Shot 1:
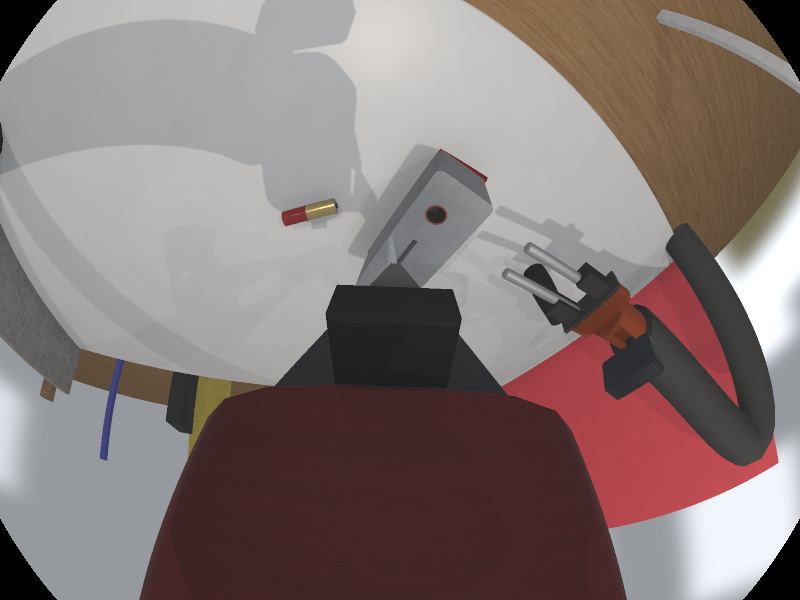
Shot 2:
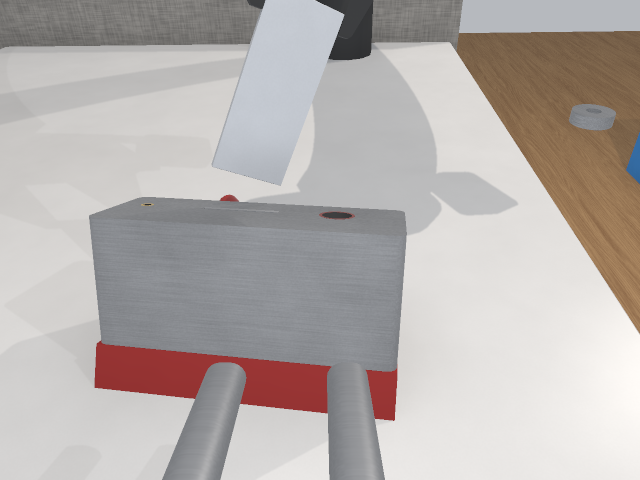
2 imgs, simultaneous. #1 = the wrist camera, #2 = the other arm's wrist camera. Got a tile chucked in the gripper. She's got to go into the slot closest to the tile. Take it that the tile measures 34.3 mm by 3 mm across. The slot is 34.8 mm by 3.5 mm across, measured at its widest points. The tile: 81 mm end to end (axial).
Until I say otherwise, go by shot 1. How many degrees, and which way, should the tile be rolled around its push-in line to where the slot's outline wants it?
30° clockwise.
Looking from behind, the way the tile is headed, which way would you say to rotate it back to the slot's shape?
Clockwise.
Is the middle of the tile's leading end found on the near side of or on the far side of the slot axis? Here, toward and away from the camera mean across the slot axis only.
near side
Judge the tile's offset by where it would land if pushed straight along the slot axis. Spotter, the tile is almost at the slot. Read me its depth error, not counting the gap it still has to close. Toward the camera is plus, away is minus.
+4 mm
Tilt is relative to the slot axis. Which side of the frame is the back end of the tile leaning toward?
Right
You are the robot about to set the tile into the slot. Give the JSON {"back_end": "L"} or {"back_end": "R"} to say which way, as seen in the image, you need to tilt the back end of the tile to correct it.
{"back_end": "L"}
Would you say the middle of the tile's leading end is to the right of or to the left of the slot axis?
left
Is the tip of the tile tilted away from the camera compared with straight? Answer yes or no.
yes
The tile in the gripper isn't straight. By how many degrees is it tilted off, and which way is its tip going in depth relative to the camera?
19°, tip away from the camera
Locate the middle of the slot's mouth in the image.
(403, 255)
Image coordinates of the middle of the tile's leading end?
(390, 259)
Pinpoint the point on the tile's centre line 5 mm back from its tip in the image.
(390, 261)
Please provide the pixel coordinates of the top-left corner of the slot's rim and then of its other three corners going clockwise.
(413, 239), (417, 242), (394, 270), (390, 268)
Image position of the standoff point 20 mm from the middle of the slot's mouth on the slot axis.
(400, 270)
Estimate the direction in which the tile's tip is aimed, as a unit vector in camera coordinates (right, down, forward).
[-0.07, -0.46, 0.89]
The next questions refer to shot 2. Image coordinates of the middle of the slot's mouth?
(239, 209)
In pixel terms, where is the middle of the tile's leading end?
(246, 175)
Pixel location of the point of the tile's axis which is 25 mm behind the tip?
(264, 125)
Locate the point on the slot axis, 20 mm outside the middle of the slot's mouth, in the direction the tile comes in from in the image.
(238, 166)
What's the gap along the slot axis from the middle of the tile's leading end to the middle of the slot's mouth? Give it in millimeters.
14 mm
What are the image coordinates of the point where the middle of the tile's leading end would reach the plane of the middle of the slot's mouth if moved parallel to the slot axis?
(247, 205)
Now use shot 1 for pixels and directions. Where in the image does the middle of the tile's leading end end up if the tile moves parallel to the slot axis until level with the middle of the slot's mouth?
(393, 248)
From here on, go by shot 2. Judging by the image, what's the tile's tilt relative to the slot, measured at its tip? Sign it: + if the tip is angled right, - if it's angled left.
-19°
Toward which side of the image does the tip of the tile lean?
Left
